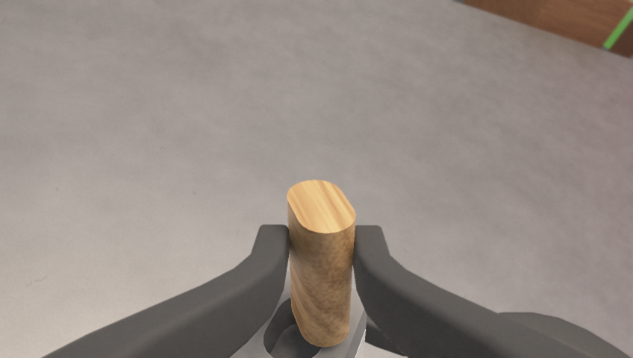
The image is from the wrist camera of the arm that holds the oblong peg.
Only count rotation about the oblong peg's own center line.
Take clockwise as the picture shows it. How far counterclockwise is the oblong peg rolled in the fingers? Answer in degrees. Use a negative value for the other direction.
+20
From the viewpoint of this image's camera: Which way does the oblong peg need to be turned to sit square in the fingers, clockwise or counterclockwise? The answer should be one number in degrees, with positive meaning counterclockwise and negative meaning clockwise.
-20
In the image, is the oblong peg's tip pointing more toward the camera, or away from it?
Away
